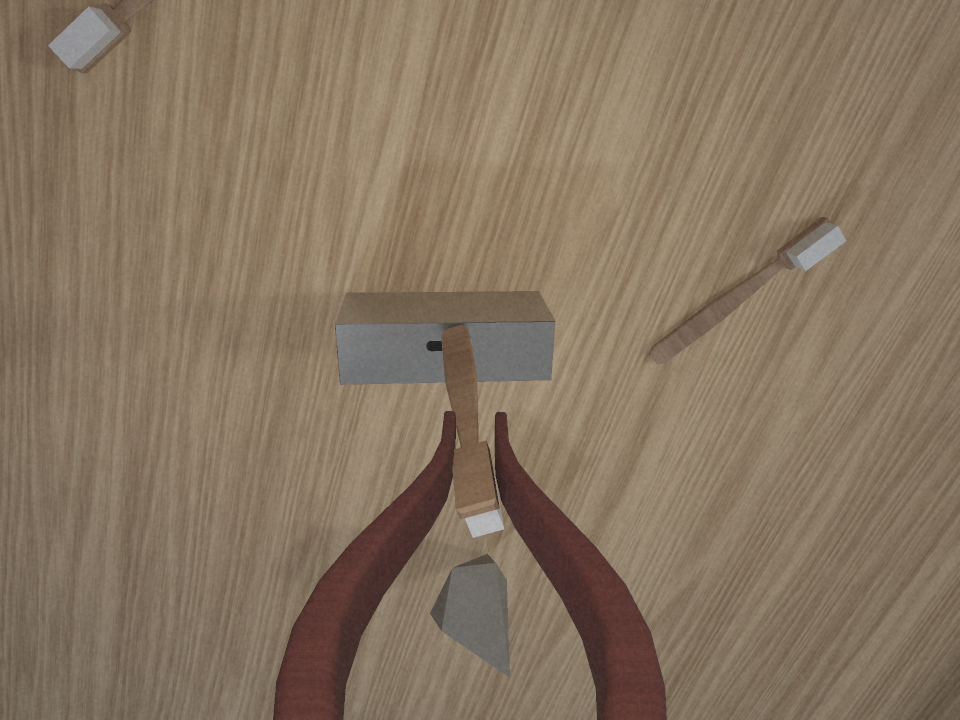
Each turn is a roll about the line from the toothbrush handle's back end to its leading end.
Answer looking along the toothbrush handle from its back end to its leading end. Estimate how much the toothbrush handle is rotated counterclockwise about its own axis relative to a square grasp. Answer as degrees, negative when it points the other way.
17
